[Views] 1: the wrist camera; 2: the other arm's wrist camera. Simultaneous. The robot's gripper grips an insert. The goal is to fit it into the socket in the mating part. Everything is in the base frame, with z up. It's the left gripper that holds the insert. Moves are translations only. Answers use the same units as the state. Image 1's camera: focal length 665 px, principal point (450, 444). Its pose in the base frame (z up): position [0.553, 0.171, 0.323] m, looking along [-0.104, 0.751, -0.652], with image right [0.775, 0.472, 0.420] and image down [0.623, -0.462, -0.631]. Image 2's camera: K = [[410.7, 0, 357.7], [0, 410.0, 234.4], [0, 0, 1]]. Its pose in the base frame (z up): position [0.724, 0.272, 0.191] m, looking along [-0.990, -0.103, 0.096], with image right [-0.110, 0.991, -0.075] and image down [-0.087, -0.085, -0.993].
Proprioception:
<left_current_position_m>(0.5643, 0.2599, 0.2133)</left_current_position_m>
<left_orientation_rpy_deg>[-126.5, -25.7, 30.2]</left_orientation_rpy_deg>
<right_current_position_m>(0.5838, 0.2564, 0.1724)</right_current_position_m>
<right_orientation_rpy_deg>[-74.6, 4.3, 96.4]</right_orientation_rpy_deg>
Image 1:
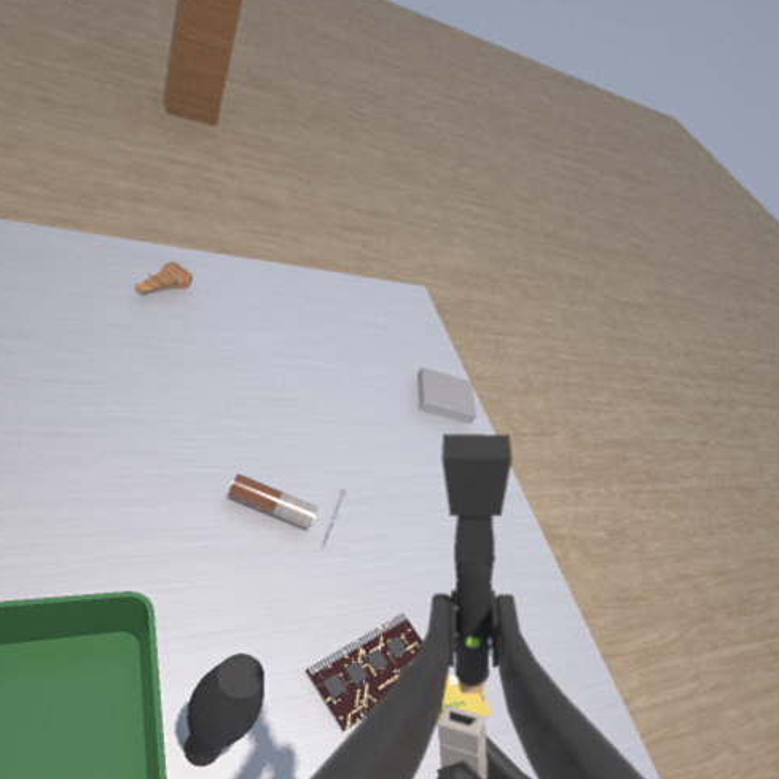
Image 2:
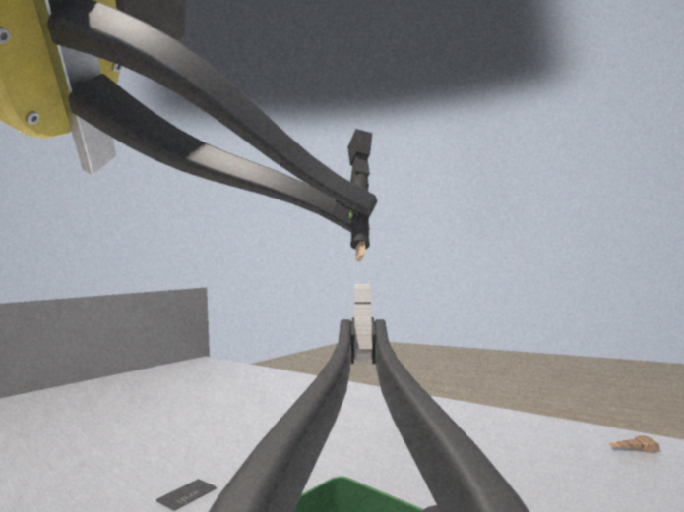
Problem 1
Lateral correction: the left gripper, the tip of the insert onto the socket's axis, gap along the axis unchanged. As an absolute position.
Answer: (0.5616, 0.2603, 0.2116)
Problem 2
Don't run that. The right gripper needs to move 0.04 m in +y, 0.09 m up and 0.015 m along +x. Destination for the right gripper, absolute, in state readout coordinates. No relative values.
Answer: (0.5988, 0.2964, 0.2624)
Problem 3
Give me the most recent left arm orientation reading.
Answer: [-126.5, -25.7, 30.2]
